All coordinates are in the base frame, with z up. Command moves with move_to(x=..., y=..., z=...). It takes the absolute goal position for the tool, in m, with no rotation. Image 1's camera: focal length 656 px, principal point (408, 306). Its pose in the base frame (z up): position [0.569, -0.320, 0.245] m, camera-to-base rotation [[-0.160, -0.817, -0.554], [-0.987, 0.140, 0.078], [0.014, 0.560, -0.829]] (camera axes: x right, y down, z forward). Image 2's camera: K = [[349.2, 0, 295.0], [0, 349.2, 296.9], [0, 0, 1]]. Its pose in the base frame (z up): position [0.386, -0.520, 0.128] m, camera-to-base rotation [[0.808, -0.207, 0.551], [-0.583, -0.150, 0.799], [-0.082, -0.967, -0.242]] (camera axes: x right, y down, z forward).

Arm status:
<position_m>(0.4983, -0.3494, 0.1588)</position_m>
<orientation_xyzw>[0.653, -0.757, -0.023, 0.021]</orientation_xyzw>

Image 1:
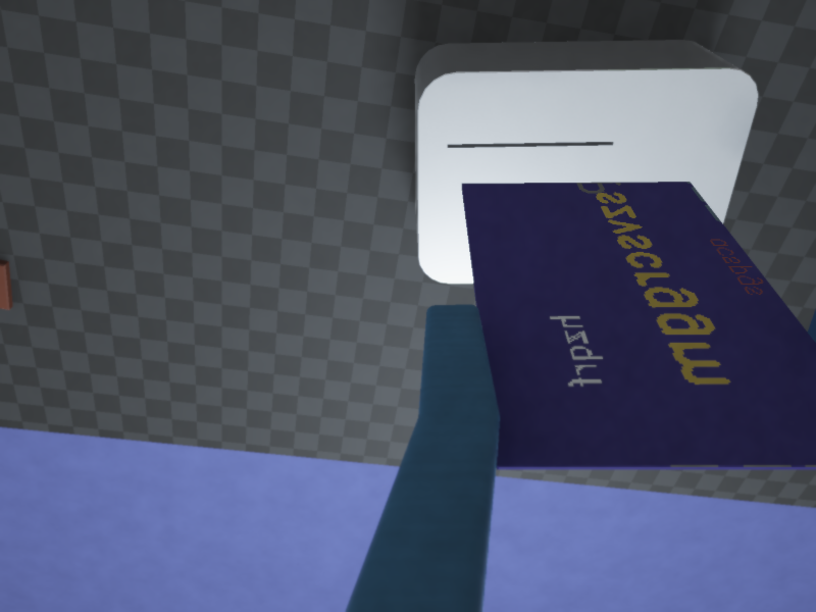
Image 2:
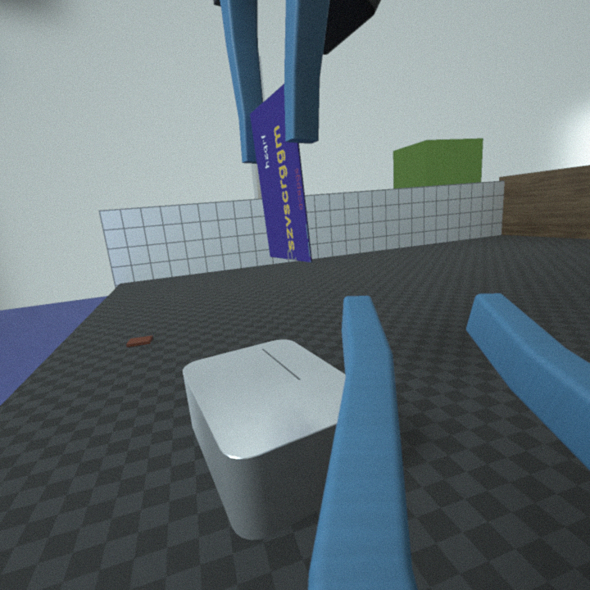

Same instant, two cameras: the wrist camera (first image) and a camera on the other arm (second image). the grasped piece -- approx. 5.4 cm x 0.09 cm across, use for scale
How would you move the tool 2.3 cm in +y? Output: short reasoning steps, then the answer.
Now at (0.4983, -0.3494, 0.1588)
Move by (0.0000, 0.0230, 0.0000)
x: 0.4983 + 0.0000 = 0.4983
y: -0.3494 + 0.0230 = -0.3264
z: 0.1588 + 0.0000 = 0.1588
So: move_to(x=0.4983, y=-0.3264, z=0.1588)
